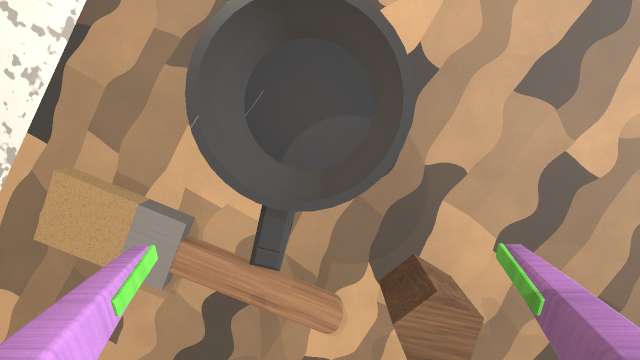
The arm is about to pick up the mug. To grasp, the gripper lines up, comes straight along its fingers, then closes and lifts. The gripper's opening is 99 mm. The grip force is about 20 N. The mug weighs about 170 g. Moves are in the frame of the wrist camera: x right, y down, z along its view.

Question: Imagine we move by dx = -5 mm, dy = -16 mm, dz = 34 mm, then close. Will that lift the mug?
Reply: Yes
